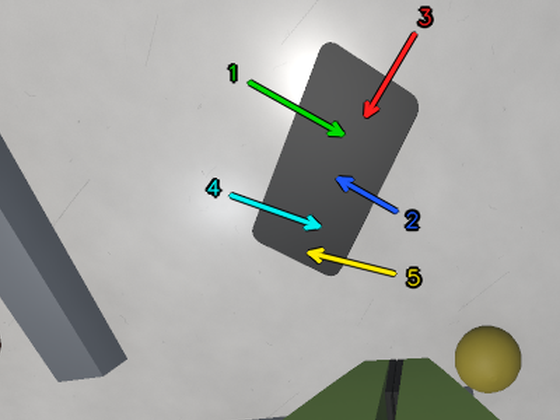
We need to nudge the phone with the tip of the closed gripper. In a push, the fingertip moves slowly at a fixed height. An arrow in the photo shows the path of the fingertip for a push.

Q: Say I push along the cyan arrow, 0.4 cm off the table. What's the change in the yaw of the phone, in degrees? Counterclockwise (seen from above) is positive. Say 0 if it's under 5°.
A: 30
